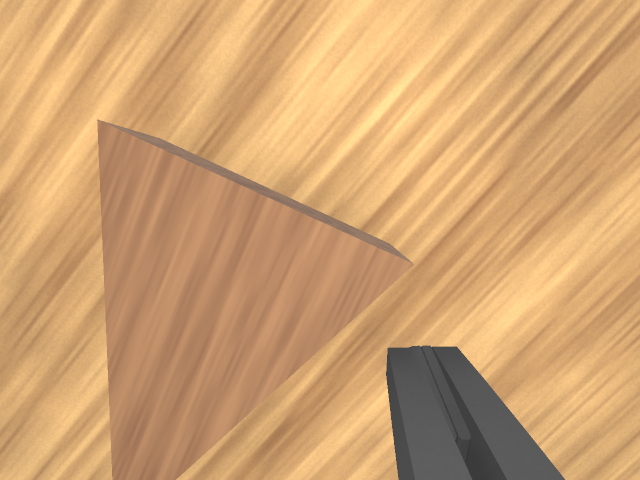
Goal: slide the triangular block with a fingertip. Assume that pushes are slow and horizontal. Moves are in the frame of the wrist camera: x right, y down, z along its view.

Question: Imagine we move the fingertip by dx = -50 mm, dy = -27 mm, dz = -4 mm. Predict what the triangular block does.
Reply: It slides, and turns counterclockwise by about 35° (seen from above).
